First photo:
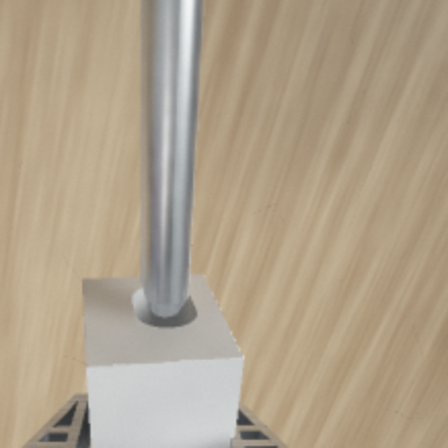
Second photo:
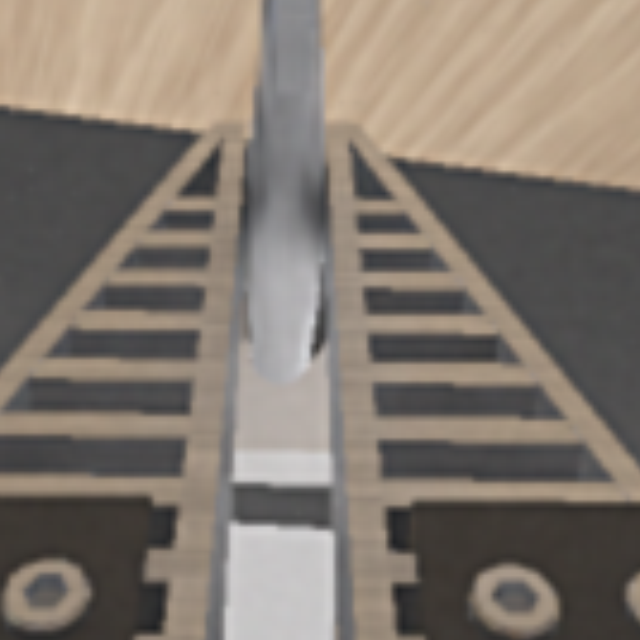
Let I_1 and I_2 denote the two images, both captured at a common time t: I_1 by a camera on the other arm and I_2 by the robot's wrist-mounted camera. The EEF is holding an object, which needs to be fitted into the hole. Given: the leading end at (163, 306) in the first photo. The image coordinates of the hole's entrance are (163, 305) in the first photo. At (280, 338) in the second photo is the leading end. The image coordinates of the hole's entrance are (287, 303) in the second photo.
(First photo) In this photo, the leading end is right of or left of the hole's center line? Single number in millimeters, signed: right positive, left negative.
0.0
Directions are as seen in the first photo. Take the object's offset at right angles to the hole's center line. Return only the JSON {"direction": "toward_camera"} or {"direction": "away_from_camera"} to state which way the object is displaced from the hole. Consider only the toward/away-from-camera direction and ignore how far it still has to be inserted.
{"direction": "toward_camera"}
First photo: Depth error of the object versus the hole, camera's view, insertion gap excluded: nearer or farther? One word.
nearer
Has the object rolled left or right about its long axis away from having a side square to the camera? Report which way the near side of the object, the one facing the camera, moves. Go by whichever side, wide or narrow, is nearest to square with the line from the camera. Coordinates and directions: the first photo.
Right
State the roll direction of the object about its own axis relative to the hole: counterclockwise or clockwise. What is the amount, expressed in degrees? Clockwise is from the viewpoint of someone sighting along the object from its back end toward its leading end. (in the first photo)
0°
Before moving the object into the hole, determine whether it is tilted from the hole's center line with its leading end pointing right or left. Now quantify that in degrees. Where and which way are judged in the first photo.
0°
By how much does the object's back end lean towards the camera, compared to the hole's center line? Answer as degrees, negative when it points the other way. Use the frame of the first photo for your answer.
0
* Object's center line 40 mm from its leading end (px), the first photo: (169, 71)
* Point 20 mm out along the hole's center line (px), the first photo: (166, 207)
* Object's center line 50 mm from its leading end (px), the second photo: (284, 237)
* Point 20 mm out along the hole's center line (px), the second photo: (289, 267)
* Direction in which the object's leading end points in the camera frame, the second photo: [-0.01, 0.42, 0.91]
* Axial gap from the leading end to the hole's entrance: 2.7 mm
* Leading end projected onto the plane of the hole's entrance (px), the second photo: (280, 342)
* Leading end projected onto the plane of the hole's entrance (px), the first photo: (163, 318)
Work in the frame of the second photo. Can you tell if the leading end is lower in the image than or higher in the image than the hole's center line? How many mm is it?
Lower, 5.7 mm
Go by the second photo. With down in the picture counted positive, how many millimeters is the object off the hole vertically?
5.7 mm
